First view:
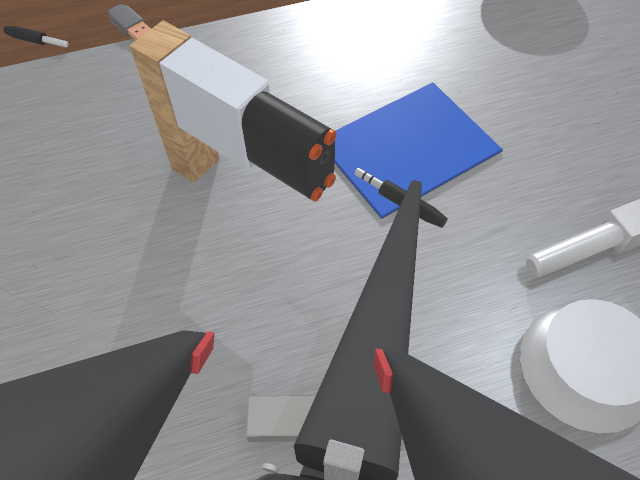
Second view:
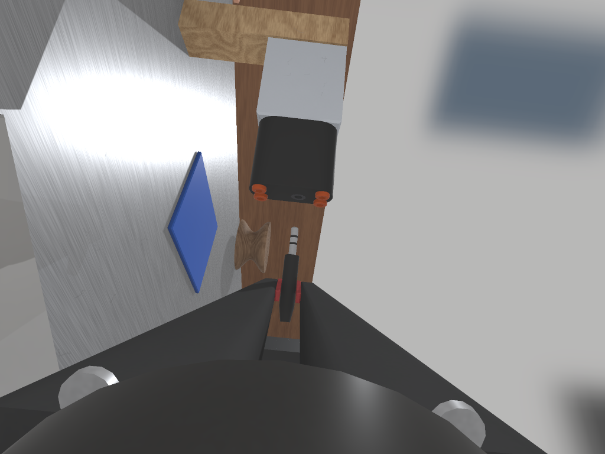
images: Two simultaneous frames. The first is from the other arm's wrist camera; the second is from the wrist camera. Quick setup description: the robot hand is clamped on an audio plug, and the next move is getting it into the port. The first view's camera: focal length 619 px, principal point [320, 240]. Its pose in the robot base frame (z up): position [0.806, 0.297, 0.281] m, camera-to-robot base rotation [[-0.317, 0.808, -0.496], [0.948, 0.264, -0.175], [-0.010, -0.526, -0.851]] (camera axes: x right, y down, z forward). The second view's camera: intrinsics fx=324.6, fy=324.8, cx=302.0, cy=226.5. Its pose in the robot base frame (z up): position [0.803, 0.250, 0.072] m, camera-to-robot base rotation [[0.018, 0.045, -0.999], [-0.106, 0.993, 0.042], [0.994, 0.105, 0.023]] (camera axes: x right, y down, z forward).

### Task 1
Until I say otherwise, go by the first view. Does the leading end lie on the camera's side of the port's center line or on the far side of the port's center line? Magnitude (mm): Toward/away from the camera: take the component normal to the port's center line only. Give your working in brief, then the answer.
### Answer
The first view: leading end at [355, 170], port at [324, 157]
The second view: leading end at [295, 227], port at [298, 197]
Let g be the gap along the axis, d the offset away from the first view's camera, and s the offset downward in the first view
s ≈ -1.9 mm
In the first view it looks 14.3 mm out along the axis: 0.92 g + 0.39 d = 14.3
In the second view it looks 0.0 mm across the axis (right is positive): -0.84 d - 0.55 s = 0.0
Solving: g = 15.0 mm, d = 1.2 mm
=> 1.2 mm to the far side
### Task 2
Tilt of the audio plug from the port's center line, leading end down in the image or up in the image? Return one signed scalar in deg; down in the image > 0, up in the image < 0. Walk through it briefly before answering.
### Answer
Leading end at [355, 170]
30 mm back along its center line: [415, 205]
If it were straight, that would be at [415, 205]
The difference has a component of 0.0 px down in the image
At about 2.46 px/mm, that's 0.0 / 2.46 = 0.0 mm
Its back end leans asin(0.0 / 30) = 0° that way
=> 0
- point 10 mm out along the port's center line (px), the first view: [343, 168]
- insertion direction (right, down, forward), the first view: [-0.79, -0.51, 0.33]
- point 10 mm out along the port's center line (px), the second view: [296, 216]
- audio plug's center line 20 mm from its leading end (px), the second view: [290, 268]
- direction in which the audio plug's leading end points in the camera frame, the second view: [0.09, -0.95, 0.29]
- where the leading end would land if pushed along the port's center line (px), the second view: [298, 198]
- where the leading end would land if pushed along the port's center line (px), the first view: [327, 154]
